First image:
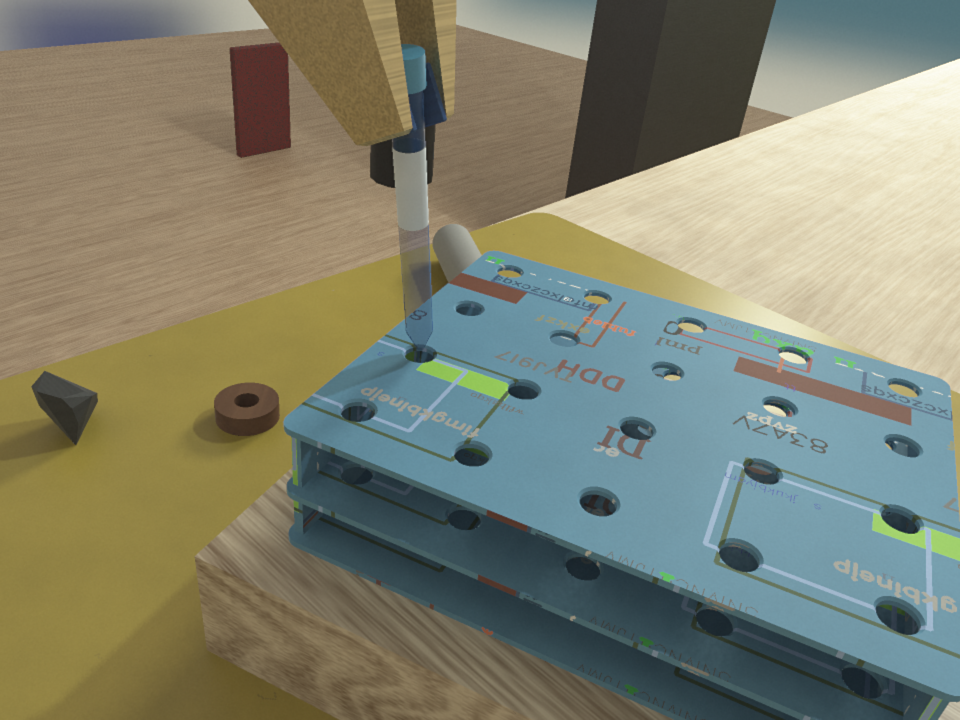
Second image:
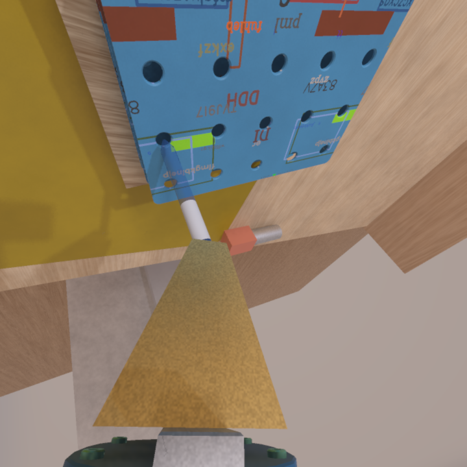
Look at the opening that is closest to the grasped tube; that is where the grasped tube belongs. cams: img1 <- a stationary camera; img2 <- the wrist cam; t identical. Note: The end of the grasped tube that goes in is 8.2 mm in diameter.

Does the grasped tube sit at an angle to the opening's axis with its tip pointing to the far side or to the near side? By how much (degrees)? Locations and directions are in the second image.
near side, 10 deg

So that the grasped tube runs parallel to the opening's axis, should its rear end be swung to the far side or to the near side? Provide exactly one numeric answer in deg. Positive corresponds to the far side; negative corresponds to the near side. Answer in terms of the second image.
-10
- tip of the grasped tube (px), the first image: (420, 348)
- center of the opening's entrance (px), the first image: (419, 353)
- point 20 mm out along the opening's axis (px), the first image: (423, 295)
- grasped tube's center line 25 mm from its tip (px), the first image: (416, 281)
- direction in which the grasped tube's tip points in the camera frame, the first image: [-0.01, 0.75, 0.67]
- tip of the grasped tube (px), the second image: (164, 140)
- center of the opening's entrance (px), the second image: (164, 140)
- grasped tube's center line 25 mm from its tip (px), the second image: (177, 174)
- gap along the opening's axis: 0.1 cm
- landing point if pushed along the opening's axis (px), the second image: (163, 139)
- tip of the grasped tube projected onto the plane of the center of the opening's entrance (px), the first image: (420, 352)

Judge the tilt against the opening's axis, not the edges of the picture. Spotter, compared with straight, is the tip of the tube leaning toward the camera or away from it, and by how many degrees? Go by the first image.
Away from the camera, 9°

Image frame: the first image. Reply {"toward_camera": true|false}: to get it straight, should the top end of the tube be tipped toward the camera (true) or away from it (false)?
{"toward_camera": false}
